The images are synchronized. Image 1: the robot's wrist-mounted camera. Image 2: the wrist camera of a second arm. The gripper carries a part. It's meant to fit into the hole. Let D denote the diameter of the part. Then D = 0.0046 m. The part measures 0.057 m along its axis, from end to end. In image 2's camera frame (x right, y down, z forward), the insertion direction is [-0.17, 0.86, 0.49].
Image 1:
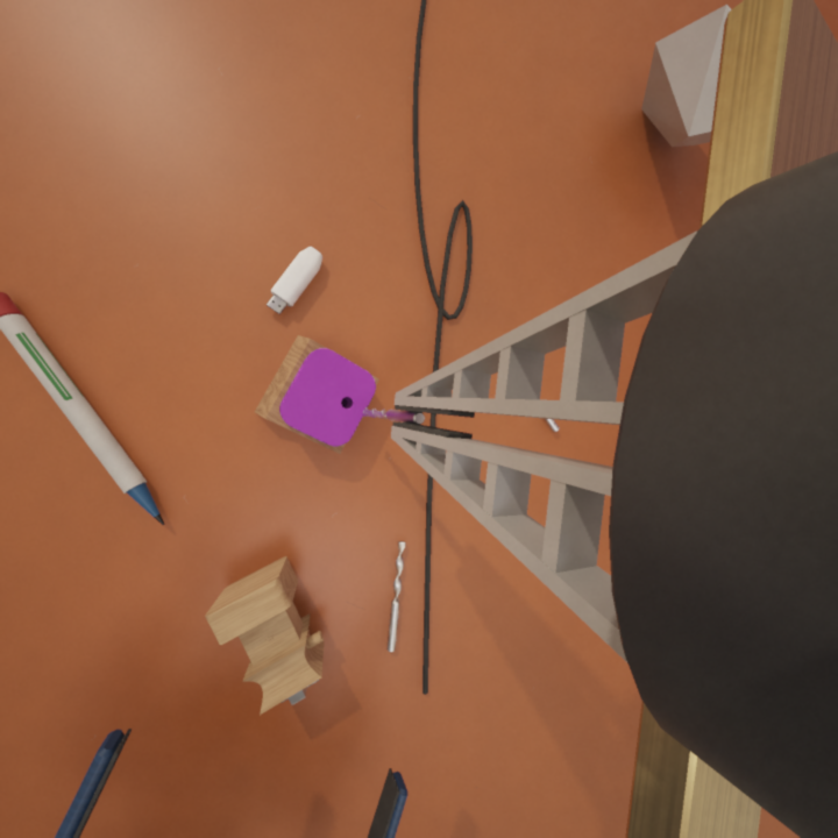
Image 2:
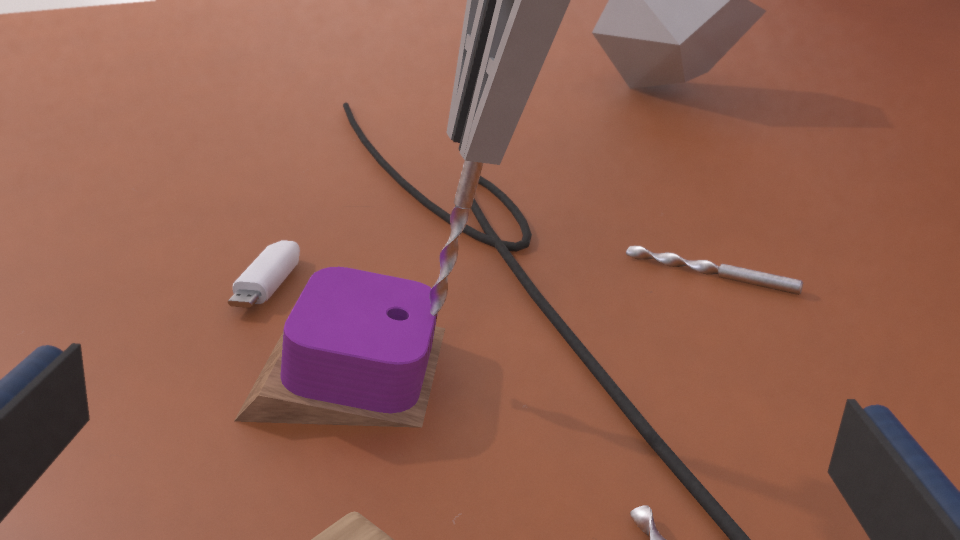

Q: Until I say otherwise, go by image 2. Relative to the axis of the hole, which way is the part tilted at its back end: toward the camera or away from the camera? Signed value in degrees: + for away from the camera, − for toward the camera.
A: 2
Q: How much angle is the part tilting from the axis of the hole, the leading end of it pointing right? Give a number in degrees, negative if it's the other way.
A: -5
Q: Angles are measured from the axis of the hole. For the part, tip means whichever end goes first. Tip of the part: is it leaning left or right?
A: Left.
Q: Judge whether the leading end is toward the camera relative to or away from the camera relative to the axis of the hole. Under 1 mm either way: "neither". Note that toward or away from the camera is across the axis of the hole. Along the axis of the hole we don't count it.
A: neither
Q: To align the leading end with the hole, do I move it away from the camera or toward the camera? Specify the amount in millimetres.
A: away, 1 mm
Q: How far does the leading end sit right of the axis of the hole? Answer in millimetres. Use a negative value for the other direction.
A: 9
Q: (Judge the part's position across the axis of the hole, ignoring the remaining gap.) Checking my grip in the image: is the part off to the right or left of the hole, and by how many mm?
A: Right, 9 mm
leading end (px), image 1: (365, 411)
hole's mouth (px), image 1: (347, 403)
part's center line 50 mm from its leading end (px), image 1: (410, 417)
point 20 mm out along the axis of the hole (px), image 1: (356, 403)
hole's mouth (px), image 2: (398, 313)
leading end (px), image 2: (433, 311)
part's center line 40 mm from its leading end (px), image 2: (470, 174)
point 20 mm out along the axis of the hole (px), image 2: (407, 248)
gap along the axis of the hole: 3 mm
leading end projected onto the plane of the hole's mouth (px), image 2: (432, 319)
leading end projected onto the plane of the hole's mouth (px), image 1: (363, 411)
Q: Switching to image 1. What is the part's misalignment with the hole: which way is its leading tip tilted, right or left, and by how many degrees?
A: Left, 5 degrees
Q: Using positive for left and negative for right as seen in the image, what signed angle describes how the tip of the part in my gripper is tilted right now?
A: 5°
